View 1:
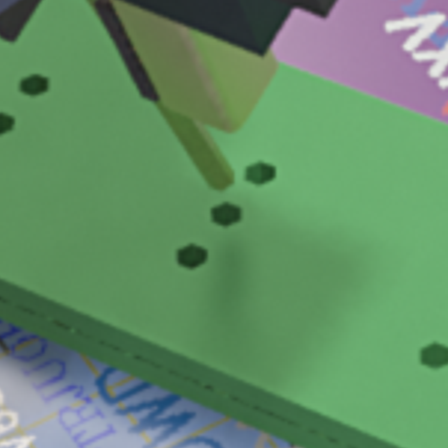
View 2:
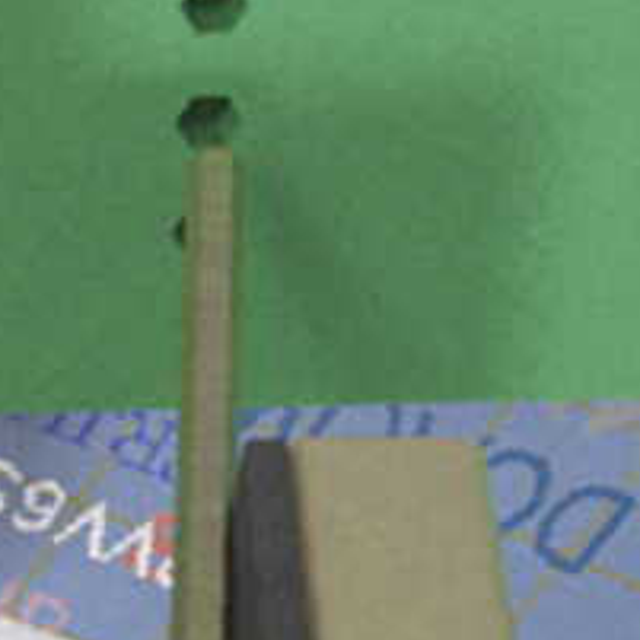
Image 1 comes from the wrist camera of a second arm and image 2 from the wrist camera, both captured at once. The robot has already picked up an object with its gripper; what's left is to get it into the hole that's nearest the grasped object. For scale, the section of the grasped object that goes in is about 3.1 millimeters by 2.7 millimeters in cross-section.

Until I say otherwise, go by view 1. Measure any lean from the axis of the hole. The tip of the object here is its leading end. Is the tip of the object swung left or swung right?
It's swung right.
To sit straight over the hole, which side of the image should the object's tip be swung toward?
Left
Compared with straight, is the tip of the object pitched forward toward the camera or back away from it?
The tip is pitched back away from the camera.
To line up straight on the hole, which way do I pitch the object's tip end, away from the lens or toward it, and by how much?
Toward the lens, 12°
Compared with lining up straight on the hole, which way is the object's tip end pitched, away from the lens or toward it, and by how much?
Away from the lens, 12°
